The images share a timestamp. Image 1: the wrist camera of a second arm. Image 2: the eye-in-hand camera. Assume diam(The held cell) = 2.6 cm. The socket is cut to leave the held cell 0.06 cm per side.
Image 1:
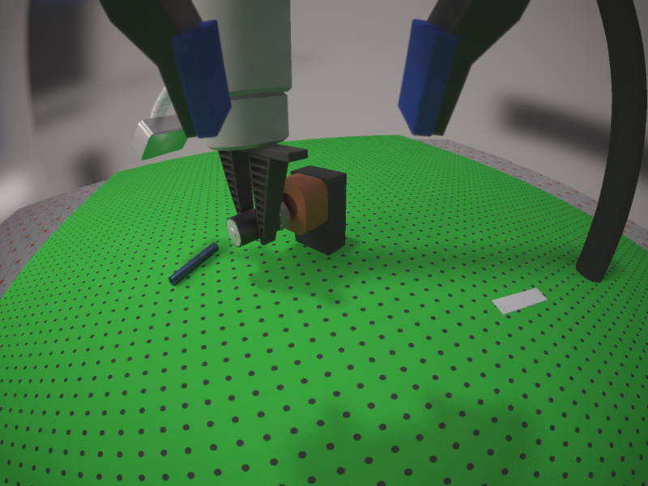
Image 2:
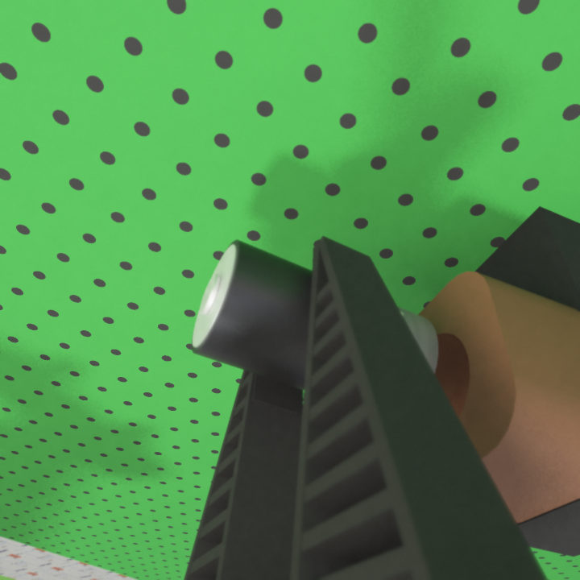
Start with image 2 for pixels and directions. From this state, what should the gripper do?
Tilt the held cell's tail end 3.0° down in the image and 4.3° farther from the camera, pivoting on its tip. Shift the held cell 0.003 m down in the image and 0.003 m closer to the camera. Then guide it straight in.
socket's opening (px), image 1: (286,206)
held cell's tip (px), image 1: (281,213)
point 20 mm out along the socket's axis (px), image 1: (270,214)
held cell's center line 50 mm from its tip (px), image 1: (233,232)
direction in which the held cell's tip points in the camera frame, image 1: [0.72, -0.36, 0.59]
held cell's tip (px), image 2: (403,366)
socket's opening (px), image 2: (433,387)
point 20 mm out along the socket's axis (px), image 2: (359,364)
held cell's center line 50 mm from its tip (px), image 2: (213,295)
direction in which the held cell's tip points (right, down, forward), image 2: [0.89, 0.35, 0.30]
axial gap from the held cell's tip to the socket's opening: 0.007 m
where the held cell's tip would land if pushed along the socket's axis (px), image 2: (429,374)
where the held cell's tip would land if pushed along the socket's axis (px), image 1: (287,211)
